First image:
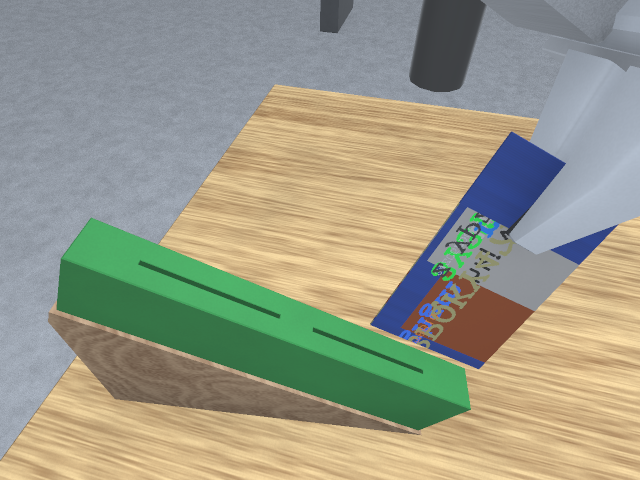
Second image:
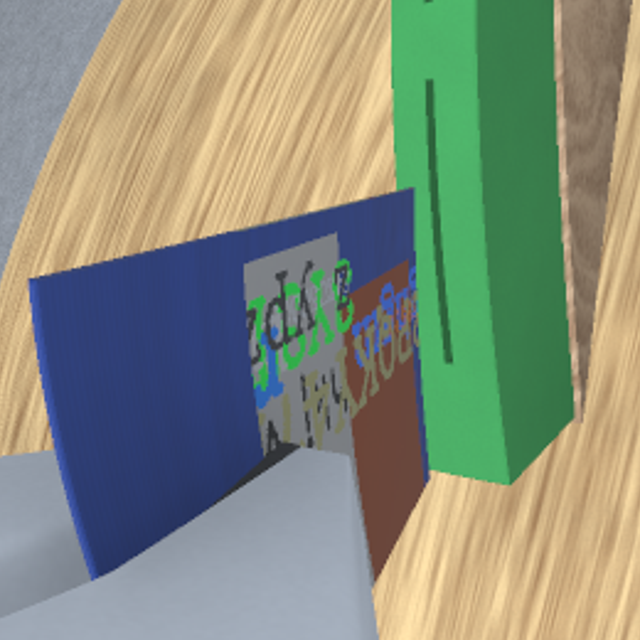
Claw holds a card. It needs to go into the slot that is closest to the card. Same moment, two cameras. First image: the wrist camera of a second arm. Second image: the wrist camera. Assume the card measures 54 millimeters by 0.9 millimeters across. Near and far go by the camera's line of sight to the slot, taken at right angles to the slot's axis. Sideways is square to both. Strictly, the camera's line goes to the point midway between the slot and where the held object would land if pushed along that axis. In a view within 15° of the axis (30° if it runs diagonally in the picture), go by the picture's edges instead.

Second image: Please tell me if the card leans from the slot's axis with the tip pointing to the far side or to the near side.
Far side

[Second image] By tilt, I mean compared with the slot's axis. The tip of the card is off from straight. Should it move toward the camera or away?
toward

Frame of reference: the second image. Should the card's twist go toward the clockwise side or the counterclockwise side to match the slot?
counterclockwise

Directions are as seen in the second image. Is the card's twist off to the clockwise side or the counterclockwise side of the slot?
clockwise

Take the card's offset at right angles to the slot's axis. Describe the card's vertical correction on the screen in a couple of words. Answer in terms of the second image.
Move it up

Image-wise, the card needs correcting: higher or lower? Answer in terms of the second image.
Higher
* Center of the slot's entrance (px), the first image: (370, 351)
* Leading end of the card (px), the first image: (426, 347)
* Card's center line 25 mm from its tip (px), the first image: (462, 304)
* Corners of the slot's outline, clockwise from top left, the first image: (314, 327), (422, 369), (422, 373), (314, 331)
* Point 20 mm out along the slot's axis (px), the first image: (399, 331)
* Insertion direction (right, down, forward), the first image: [-0.48, 0.57, 0.67]
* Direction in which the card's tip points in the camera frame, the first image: [-0.46, 0.78, 0.42]
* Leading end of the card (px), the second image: (417, 340)
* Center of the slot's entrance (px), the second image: (435, 225)
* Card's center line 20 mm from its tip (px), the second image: (382, 377)
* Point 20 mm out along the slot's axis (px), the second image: (371, 243)
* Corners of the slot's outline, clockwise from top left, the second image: (424, 82), (432, 81), (452, 361), (444, 360)
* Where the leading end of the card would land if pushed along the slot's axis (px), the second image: (455, 320)
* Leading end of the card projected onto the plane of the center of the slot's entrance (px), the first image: (406, 359)
